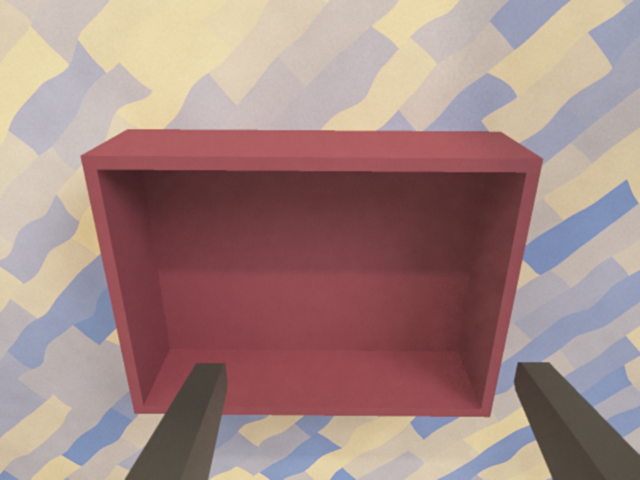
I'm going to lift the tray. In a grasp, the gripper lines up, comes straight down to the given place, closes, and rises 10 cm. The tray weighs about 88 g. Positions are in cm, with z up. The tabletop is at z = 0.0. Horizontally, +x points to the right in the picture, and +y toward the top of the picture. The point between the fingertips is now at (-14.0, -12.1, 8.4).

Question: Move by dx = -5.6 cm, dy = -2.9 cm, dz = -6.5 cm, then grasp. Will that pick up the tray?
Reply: Yes

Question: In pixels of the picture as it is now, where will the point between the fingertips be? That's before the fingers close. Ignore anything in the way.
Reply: (201, 316)

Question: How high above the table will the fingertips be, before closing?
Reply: 1.9 cm

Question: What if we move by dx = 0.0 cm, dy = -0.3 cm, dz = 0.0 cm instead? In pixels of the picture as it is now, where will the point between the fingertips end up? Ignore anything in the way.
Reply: (370, 381)

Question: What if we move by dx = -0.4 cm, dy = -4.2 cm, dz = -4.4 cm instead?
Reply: (341, 382)
